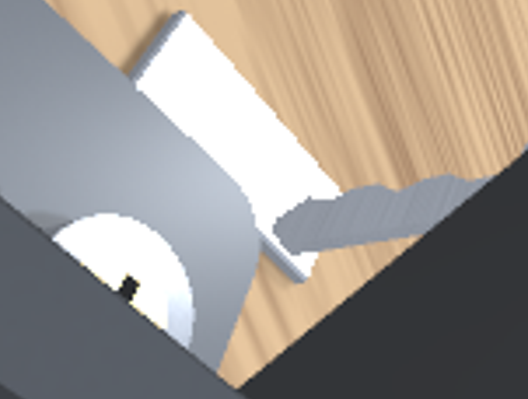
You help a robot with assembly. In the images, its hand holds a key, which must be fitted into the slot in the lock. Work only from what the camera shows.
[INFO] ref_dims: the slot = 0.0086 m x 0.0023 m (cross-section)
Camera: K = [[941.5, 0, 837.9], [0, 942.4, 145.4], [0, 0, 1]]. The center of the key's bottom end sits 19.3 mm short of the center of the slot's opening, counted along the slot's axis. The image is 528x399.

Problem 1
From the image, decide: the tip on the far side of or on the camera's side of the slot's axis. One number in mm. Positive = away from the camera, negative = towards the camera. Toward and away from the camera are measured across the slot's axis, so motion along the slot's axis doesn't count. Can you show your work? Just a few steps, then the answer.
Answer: Tip at [278, 229], slot at [118, 307]
Gap along the axis ≈ 19.3 mm
Pushed straight in, it lands at [133, 262]
Its miss has a component of 25.5 px away from the camera
Scale that way ≈ 6.95 px/mm
Offset = 25.5 / 6.95 = 3.7 mm
=> 3.7
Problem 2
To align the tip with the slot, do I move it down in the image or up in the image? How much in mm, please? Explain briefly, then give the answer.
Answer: Tip at [278, 229], slot at [118, 307]
Gap along the axis ≈ 19.3 mm
Pushed straight in, it lands at [133, 262]
Its miss has a component of 41.1 px up in the image
Scale that way ≈ 8.23 px/mm
Offset = 41.1 / 8.23 = 5.0 mm
=> down, 5.0 mm
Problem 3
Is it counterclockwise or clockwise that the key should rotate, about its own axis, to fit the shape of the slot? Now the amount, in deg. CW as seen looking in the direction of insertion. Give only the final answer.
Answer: counterclockwise, 4°
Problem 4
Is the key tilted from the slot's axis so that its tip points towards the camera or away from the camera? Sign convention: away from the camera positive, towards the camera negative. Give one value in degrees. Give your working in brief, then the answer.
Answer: Tip at [278, 229]
20 mm back along its center line: [429, 203]
If it were straight, that would be at [432, 193]
The difference has a component of 4.4 px towards the camera
At about 4.27 px/mm, that's 4.4 / 4.27 = 1.0 mm
Its back end leans asin(1.0 / 20) = 3° that way, so its tip points away from the camera
=> 3
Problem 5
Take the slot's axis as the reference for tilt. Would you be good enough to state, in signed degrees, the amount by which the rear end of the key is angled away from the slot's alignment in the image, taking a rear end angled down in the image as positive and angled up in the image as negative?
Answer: +3°
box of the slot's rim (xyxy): [96, 273, 140, 343]
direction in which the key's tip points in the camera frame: [-0.98, 0.16, 0.13]
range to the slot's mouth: 14.3 cm
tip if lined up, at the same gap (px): [267, 274]
